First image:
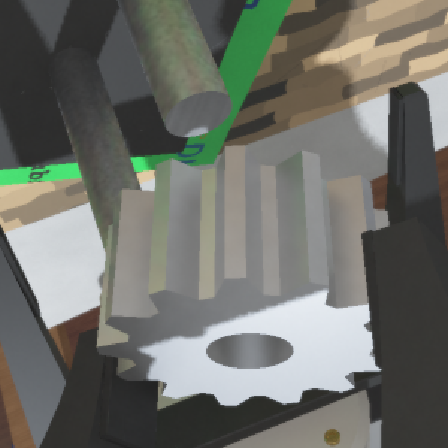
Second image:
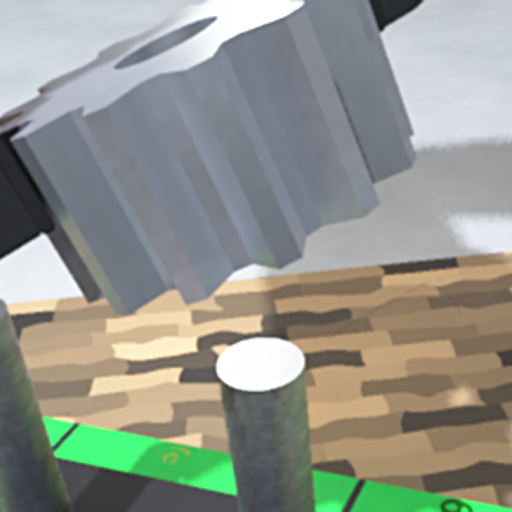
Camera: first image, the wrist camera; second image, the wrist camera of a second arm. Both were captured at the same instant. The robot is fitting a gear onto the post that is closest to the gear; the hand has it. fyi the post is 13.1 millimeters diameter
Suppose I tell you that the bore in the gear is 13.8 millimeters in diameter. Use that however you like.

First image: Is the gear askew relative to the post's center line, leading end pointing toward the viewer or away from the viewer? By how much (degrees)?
9° away
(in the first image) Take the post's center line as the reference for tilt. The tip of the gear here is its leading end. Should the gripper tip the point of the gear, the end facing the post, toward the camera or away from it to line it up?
Toward the camera
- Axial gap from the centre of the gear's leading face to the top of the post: 25.4 mm
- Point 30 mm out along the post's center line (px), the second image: (239,174)
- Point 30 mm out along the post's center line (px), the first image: (255,252)
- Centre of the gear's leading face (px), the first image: (248,231)
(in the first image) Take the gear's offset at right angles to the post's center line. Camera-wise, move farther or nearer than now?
Nearer
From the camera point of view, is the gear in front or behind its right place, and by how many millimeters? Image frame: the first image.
Behind, 1.0 mm
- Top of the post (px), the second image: (260,363)
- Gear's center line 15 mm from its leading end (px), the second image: (193,101)
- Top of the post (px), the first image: (199,114)
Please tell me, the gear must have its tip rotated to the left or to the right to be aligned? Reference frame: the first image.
To the left.
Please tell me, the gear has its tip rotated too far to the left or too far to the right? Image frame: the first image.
Too far to the right.
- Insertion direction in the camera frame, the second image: [0.05, 0.76, 0.65]
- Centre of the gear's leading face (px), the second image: (245,210)
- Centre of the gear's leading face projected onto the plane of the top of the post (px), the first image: (201,117)
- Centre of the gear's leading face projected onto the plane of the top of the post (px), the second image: (263,367)
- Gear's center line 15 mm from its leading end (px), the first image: (249,310)
